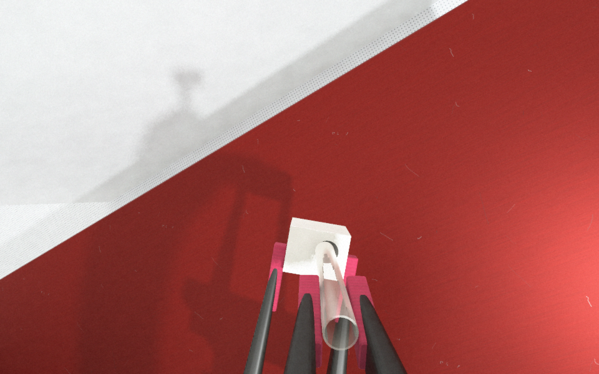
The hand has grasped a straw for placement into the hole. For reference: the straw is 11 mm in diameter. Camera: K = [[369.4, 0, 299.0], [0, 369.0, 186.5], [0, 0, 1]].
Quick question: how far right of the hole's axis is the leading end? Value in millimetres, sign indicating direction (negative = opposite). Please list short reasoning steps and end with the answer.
Leading end at (324, 251), hole at (326, 252)
Gap along the axis ≈ 2.5 mm
Pushed straight in, it lands at (324, 249)
Its miss has a component of 2.5 px left
Scale that way ≈ 1.71 px/mm
Offset = 2.5 / 1.71 = 1.5 mm
Answer: -1.5
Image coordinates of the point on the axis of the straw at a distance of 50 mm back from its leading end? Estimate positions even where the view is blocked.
(330, 278)
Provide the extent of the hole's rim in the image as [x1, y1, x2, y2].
[315, 240, 338, 263]
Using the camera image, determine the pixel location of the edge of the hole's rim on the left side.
(315, 252)
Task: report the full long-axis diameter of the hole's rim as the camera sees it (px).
23 px
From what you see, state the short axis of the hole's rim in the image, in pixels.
22 px
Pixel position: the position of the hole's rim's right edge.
(338, 252)
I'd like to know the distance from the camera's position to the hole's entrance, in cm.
22.0 cm
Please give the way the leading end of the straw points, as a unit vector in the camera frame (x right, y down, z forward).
[0.02, -0.07, 1.00]
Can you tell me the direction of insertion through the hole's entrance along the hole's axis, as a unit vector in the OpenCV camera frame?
[0.02, -0.07, 1.00]
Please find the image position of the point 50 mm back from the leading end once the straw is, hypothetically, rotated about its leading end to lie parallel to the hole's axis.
(330, 278)
